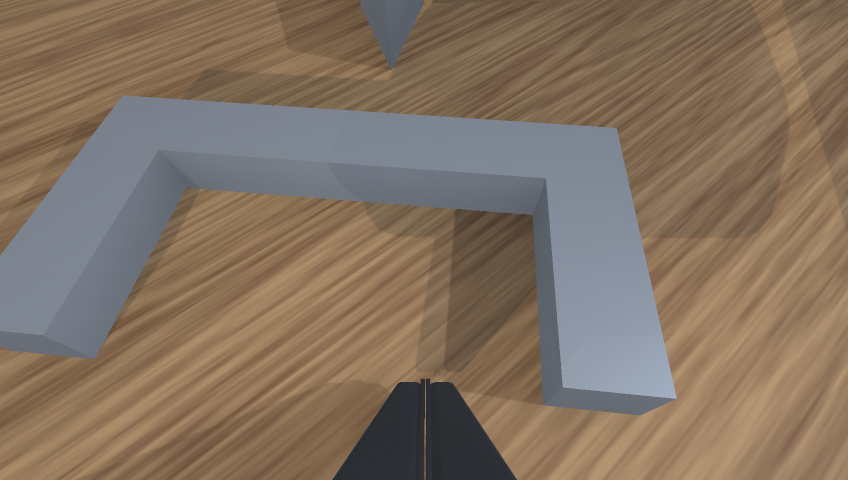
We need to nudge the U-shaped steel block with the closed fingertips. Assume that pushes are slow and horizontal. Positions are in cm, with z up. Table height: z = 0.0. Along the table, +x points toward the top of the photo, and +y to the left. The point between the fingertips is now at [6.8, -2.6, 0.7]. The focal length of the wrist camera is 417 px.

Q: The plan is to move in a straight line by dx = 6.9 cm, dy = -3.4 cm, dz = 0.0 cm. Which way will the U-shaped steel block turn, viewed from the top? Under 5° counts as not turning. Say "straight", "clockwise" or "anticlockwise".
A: anticlockwise

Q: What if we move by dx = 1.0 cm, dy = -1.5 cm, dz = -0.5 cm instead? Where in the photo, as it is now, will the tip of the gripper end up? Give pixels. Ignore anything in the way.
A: [495, 354]
